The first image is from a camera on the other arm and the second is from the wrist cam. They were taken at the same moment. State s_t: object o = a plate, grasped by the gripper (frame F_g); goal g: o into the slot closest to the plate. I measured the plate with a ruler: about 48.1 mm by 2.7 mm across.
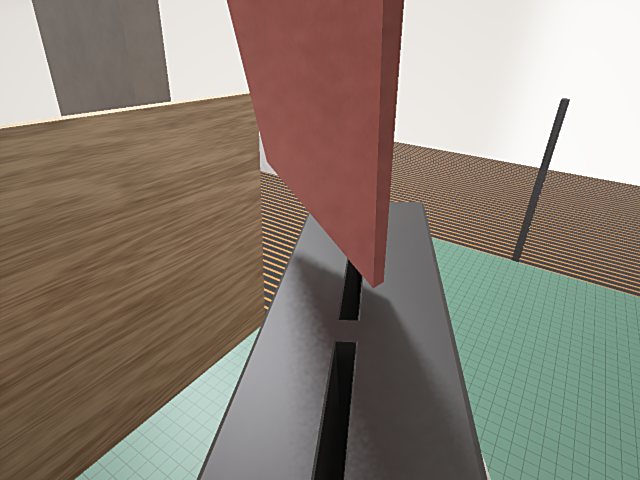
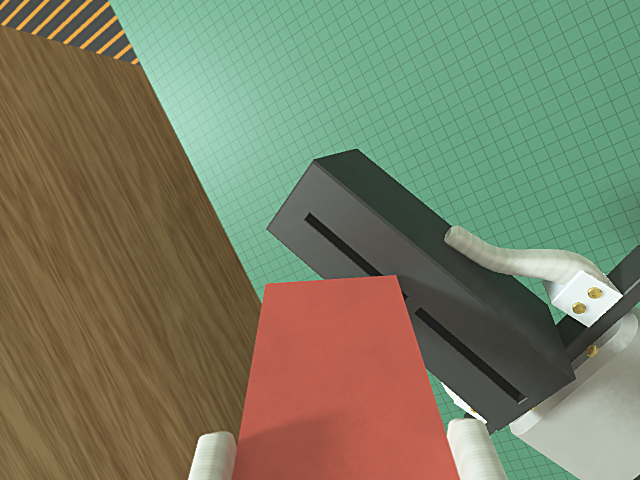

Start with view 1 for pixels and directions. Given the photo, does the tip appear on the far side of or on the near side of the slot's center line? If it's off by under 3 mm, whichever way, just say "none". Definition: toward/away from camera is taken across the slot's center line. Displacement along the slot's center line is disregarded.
none
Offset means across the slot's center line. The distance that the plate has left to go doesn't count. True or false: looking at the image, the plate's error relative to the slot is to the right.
False
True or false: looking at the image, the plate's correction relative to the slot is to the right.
True
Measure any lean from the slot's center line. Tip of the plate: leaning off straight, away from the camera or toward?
Away
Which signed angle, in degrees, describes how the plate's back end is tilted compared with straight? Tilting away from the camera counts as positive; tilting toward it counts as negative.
-25°
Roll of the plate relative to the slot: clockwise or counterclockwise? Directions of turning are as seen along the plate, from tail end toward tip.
Counterclockwise
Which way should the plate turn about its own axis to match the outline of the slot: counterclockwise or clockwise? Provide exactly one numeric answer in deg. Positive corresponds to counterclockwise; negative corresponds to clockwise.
-38
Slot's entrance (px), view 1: (356, 255)
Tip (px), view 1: (317, 214)
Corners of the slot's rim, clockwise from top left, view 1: (355, 214), (367, 214), (358, 319), (338, 318)
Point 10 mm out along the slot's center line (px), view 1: (355, 218)
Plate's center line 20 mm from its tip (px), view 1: (308, 147)
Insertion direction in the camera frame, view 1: [0.06, 0.89, 0.45]
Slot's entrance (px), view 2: (355, 257)
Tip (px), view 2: (330, 281)
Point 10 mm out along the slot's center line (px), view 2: (347, 266)
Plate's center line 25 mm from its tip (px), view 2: (333, 328)
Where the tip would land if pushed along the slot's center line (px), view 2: (339, 272)
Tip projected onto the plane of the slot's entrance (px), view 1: (320, 252)
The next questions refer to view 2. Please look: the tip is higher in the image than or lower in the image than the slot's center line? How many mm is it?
6.7 mm lower
